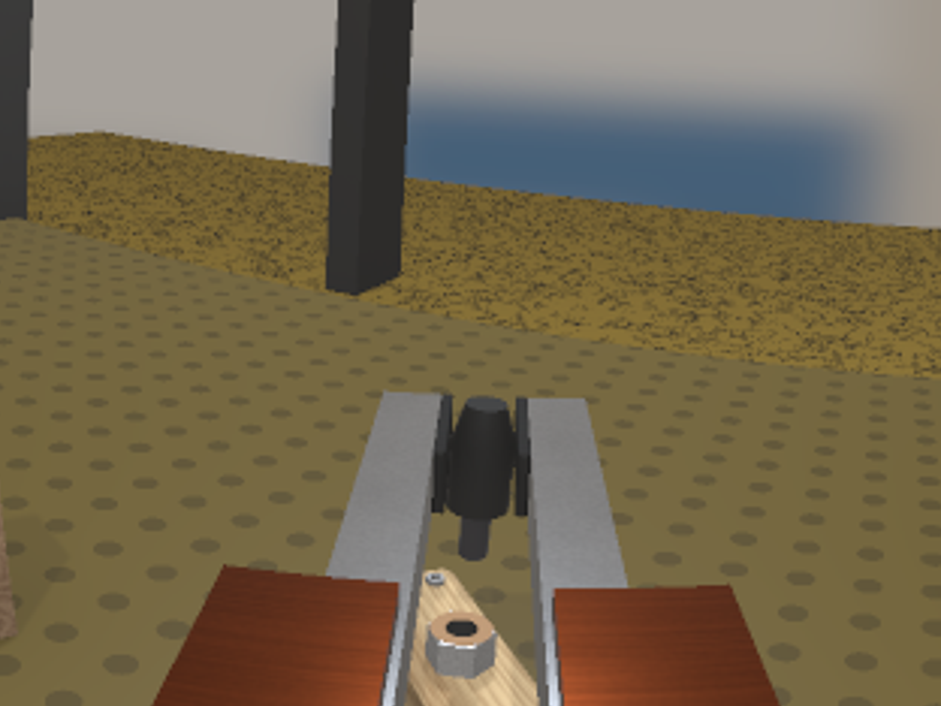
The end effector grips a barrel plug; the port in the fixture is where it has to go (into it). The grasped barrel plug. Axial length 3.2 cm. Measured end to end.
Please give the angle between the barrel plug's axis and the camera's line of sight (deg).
60
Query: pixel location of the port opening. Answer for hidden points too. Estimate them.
(461,628)
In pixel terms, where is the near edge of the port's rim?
(461,637)
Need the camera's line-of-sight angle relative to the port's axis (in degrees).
55
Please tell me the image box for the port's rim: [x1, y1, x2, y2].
[445, 619, 478, 637]
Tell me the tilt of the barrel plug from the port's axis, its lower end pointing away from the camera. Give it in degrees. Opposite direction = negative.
0
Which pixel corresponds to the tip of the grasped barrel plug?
(472,556)
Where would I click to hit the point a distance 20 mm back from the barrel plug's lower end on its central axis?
(481,462)
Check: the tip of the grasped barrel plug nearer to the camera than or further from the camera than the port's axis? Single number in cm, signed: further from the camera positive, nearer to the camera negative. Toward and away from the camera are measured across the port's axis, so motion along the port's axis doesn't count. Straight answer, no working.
0.24
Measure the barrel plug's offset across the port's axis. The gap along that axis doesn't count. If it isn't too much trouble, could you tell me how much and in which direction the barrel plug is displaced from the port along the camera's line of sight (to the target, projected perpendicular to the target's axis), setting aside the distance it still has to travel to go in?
2.4 mm away from the camera
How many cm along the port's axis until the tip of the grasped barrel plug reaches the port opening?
1.52 cm
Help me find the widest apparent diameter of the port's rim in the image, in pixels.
33
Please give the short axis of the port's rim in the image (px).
18
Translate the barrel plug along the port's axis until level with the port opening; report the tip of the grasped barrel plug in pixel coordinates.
(468,621)
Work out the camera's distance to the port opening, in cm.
19.6 cm
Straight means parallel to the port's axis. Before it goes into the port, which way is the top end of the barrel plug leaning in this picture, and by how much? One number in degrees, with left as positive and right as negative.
-2°
